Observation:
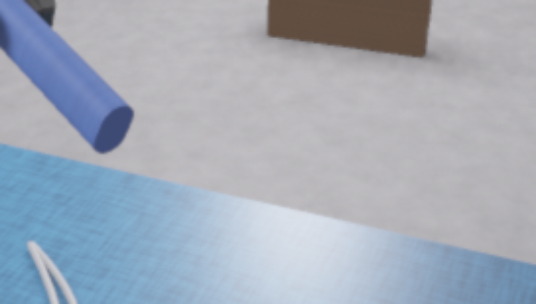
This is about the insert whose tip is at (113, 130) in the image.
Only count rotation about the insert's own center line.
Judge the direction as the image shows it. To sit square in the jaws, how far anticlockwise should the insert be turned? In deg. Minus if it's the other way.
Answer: 13

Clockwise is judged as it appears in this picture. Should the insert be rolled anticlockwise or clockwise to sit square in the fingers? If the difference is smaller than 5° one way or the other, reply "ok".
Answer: anticlockwise

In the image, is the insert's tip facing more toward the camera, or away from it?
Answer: toward
